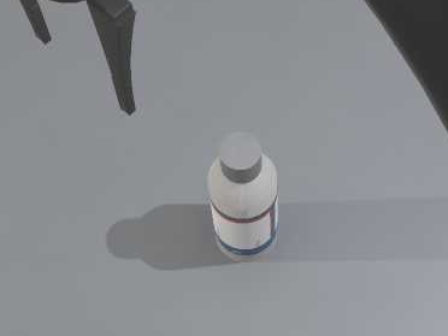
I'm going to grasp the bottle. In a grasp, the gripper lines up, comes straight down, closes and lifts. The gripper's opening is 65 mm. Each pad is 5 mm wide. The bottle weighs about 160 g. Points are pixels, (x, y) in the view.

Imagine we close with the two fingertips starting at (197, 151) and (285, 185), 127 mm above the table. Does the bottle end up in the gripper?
Yes
